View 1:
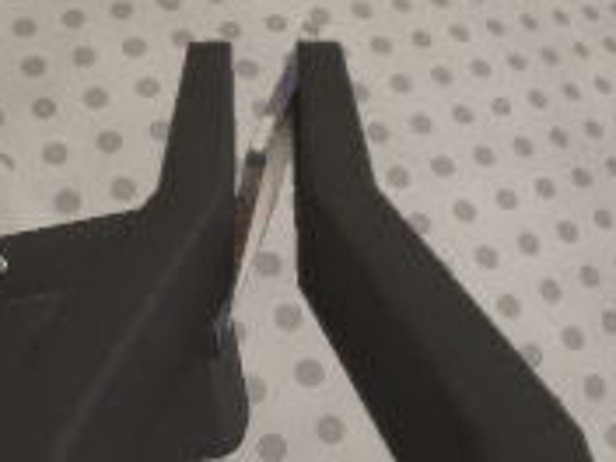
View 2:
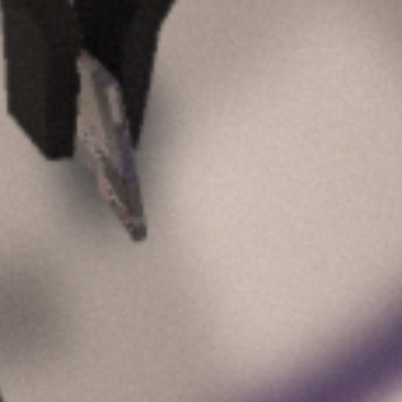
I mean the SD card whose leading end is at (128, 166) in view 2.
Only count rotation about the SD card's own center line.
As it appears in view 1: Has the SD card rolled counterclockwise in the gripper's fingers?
no
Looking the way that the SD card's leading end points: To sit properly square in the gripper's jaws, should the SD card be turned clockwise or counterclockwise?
counterclockwise
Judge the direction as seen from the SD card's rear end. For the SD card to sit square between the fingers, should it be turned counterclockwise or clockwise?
counterclockwise
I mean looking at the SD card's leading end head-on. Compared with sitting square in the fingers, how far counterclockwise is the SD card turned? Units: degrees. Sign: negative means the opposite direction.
17
